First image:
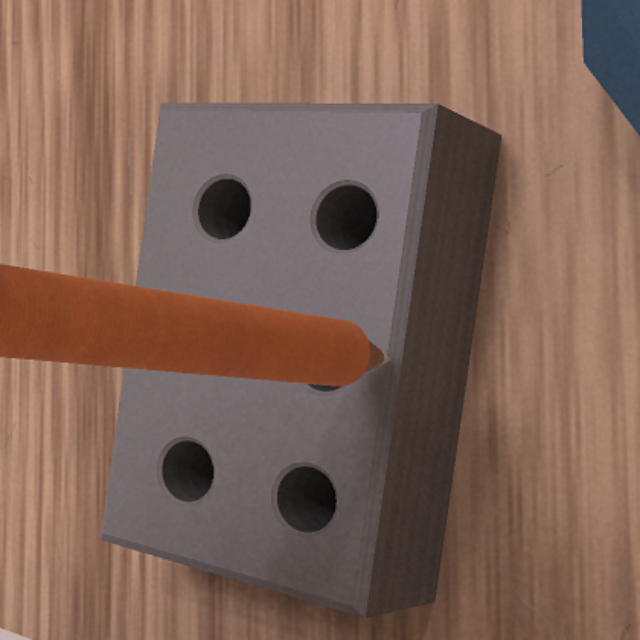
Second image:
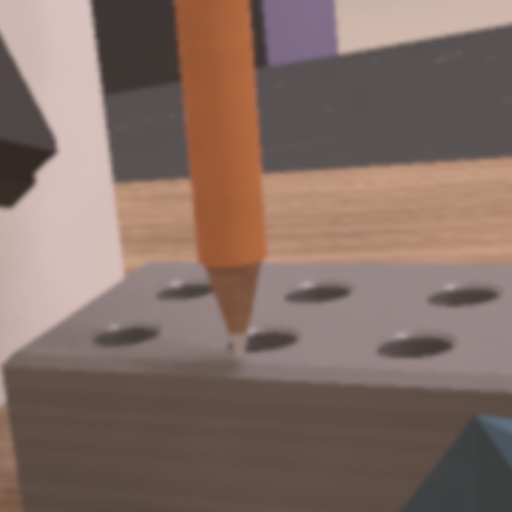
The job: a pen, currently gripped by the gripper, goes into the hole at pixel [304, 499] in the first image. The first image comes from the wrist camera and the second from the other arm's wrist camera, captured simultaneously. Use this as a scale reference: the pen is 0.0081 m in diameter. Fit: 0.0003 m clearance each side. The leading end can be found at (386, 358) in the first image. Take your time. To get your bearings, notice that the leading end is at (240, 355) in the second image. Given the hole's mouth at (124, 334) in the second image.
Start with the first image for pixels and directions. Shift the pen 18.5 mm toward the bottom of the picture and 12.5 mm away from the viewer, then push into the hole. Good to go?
Not yet. Swing the pen's back end 2.4° toward the viewer, pivoting on its leading end. Then make that move, and slide it straight in.
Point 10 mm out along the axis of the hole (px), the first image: (266, 502)
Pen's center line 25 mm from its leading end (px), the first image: (282, 346)
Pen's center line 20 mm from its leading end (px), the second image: (227, 193)
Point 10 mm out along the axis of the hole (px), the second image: (115, 261)
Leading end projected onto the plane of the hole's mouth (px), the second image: (241, 364)
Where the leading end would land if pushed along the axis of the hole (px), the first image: (390, 359)

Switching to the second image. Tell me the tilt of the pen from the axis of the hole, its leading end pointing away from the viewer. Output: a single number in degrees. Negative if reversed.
-2.1

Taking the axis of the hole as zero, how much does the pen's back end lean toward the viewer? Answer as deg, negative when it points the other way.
-2.1
